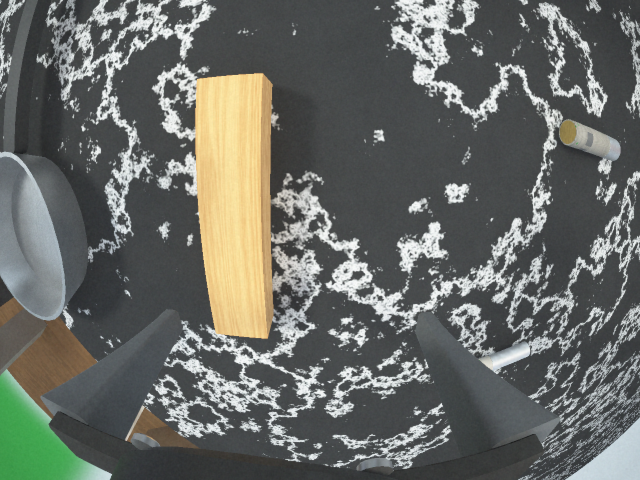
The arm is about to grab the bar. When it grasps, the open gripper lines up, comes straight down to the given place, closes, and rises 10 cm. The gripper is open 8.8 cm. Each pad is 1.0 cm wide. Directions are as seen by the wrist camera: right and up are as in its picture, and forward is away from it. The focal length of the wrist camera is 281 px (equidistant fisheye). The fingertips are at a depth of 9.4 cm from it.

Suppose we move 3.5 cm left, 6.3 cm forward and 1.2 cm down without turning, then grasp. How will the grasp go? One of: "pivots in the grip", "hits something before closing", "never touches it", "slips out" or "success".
success

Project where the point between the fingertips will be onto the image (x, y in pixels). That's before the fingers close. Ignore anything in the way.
(244, 311)

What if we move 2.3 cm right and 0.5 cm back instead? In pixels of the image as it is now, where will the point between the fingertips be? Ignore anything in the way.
(363, 330)

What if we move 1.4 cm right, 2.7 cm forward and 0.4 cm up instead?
(330, 298)

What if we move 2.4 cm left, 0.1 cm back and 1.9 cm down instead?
(230, 371)

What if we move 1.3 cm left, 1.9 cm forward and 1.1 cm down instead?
(267, 337)
